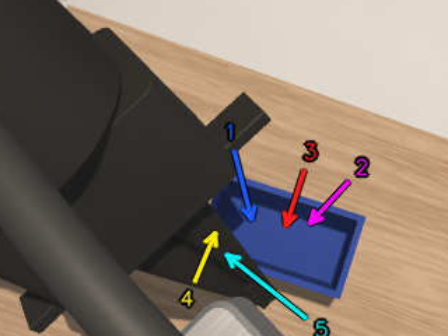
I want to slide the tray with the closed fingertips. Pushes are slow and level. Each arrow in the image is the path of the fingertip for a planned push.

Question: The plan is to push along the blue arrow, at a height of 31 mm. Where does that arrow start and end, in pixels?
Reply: From (234, 151) to (251, 219)

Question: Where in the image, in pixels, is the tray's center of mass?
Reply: (283, 234)

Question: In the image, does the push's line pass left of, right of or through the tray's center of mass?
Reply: Left of it

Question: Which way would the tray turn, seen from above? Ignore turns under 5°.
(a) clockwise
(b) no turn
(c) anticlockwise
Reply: c
